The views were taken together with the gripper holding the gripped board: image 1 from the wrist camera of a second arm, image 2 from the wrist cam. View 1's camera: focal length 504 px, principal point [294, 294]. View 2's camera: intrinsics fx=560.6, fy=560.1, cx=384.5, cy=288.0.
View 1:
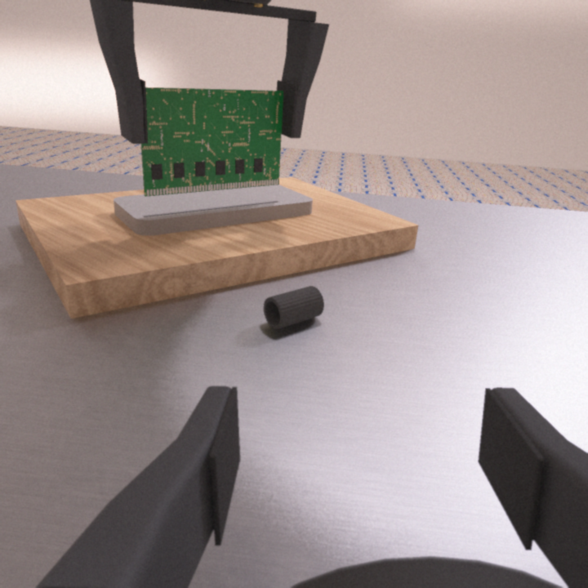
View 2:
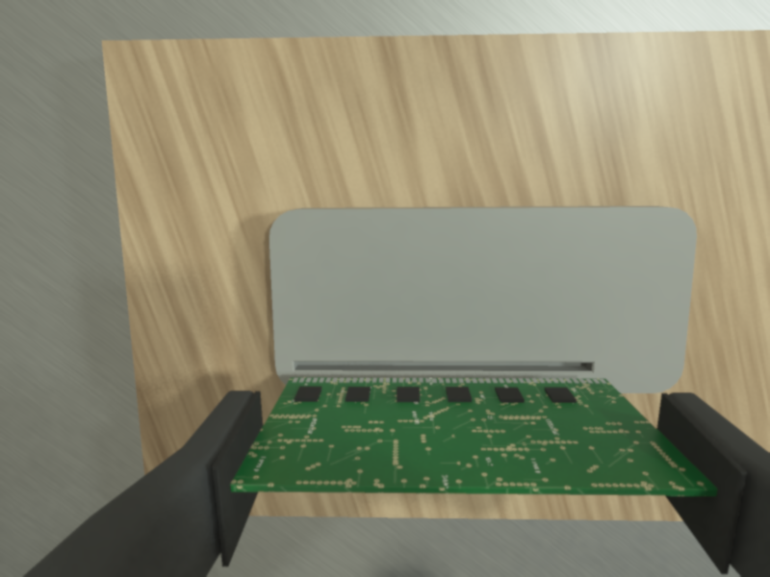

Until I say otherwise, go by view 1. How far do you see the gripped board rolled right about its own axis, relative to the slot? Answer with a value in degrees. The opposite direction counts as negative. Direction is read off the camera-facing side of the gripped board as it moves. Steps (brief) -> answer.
Across its leading end, its midline runs from [148, 196] to [275, 184]
Matched to the slot, that would run from [148, 196] to [275, 184]
So it's rolled about 0°
Final answer: 0
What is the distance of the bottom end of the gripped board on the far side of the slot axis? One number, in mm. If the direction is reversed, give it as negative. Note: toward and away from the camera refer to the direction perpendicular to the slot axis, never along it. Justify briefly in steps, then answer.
View 1: leading end at [216, 190], slot at [215, 208]
View 2: leading end at [446, 380], slot at [441, 366]
Let g be the gap along the axis, d the offset away from view 1's camera, and s the offset to the right in view 1
s ≈ 0.5 mm
In view 1 it looks 11.8 mm out along the axis: 0.96 g + 0.27 d = 11.8
In view 2 it looks 4.2 mm out along the axis: 0.33 g - 0.75 d + 0.57 s = 4.2
Solving: g = 12.2 mm, d = 0.2 mm
Final answer: 0.2
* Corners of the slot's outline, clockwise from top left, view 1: [144, 215], [275, 201], [277, 202], [146, 216]
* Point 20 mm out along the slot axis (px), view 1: [215, 178]
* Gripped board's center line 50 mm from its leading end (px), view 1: [216, 109]
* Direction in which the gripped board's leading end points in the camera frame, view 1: [-0.06, 0.90, 0.42]
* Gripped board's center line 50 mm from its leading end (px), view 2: [464, 462]
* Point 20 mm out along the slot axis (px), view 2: [446, 389]
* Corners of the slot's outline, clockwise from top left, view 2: [297, 362], [589, 362], [588, 371], [297, 370]
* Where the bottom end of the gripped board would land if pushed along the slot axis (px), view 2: [443, 367]
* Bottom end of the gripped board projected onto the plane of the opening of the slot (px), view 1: [216, 208]
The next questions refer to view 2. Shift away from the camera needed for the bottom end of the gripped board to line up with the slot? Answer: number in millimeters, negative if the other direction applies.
-0.2
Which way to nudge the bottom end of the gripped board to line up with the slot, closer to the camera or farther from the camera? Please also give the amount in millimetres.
Closer, 0.2 mm
